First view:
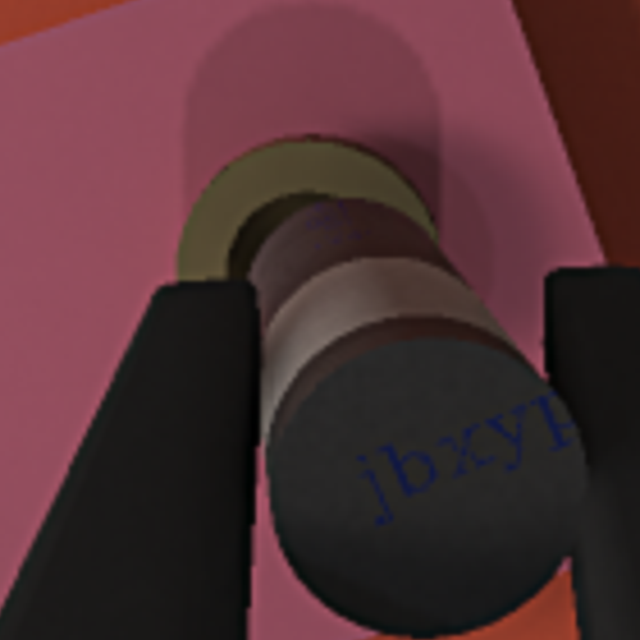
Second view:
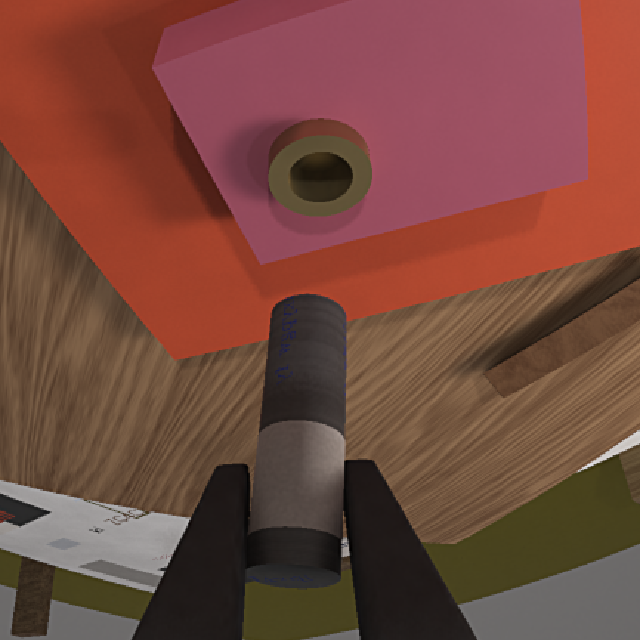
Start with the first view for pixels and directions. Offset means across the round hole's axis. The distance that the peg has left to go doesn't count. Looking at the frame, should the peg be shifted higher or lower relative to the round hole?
Lower
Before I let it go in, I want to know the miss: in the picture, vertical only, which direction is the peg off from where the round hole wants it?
Up
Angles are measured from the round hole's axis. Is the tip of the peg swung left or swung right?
It's swung left.
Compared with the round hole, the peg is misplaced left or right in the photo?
Right
